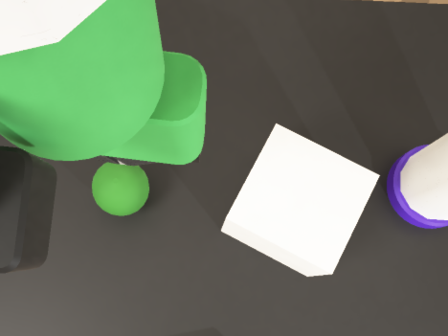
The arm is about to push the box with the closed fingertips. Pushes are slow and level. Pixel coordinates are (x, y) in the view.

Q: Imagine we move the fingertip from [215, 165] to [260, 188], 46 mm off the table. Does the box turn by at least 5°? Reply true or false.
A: false

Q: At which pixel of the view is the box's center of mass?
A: [292, 205]

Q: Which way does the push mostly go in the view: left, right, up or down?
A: right
